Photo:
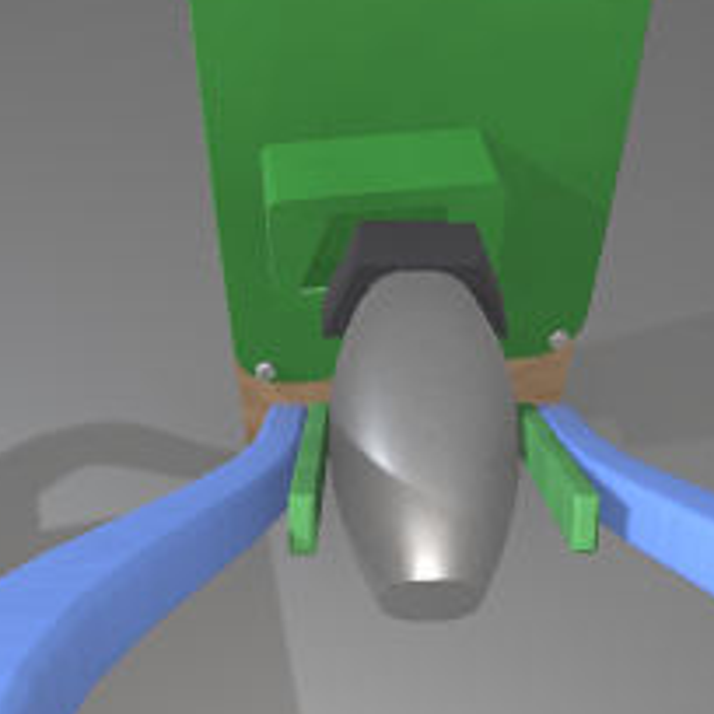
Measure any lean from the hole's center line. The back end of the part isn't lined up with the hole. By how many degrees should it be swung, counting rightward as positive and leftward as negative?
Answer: +8.3°
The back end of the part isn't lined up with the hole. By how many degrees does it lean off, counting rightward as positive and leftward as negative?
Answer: -8.3°
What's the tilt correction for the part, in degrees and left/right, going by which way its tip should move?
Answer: 8.3° left
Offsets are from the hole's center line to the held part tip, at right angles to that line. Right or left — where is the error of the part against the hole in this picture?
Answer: Right
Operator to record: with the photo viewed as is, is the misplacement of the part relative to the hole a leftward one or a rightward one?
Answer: Rightward
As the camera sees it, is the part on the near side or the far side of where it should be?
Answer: the near side
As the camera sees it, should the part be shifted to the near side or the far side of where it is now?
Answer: the far side
